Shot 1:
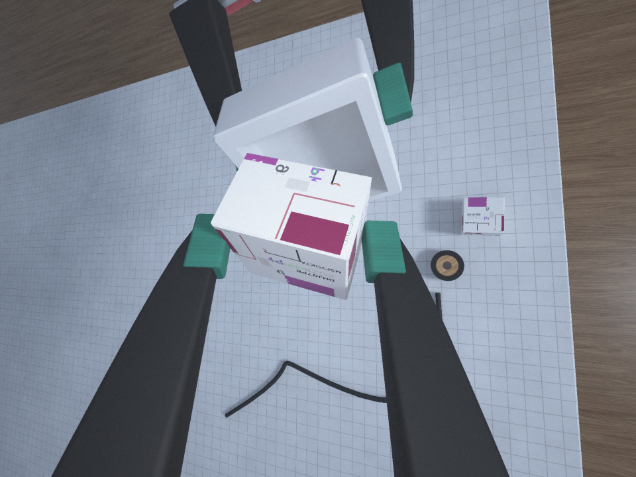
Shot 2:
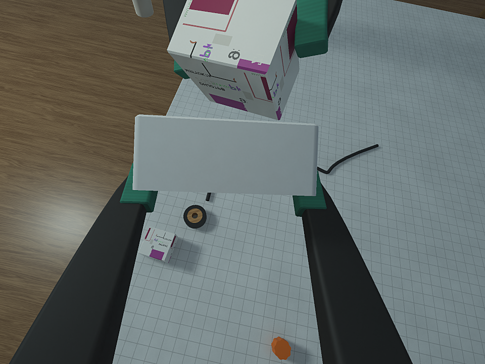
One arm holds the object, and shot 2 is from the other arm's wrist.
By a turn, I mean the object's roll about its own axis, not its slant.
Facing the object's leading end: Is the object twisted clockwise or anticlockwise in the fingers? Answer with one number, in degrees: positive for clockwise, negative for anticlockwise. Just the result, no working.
9
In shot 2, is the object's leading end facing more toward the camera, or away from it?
toward
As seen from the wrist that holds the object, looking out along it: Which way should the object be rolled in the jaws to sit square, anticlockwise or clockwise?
clockwise
